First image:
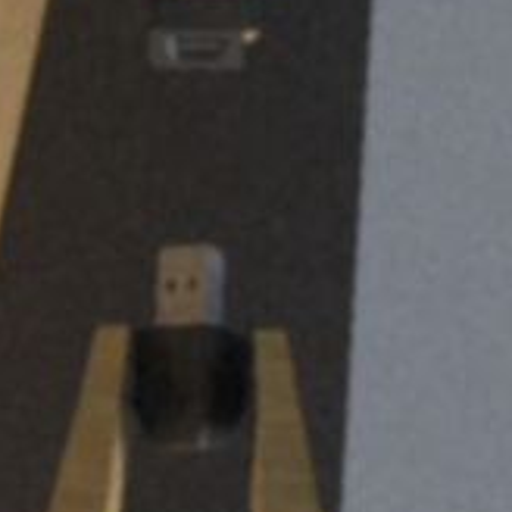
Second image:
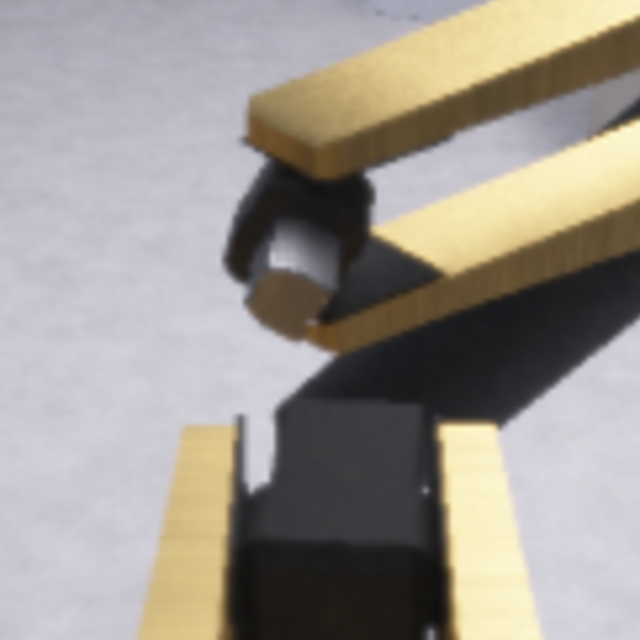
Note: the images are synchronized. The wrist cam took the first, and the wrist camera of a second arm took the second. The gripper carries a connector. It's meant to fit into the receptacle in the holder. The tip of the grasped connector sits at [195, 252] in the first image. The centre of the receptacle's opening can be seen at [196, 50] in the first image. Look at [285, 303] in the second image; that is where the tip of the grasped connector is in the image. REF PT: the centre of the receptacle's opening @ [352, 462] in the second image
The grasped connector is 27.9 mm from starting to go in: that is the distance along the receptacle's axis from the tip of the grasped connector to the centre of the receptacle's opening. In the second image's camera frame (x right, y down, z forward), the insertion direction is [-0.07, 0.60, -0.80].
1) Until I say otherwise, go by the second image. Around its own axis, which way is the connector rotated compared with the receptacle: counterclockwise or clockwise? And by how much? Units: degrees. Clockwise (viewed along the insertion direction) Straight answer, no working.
Counterclockwise, 30.0 deg

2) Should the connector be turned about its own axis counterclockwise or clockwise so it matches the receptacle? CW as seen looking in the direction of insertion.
Clockwise

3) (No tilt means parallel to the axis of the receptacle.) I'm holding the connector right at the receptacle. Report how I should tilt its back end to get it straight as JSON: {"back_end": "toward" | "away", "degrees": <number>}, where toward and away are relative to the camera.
{"back_end": "toward", "degrees": 2.0}
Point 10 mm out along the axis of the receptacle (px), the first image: [196, 116]
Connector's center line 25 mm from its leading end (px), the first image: [188, 418]
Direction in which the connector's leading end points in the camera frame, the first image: [0.04, -0.99, 0.13]
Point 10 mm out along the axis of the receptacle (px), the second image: [358, 401]
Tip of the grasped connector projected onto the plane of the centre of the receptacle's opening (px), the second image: [258, 457]
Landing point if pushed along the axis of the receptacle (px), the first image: [197, 74]
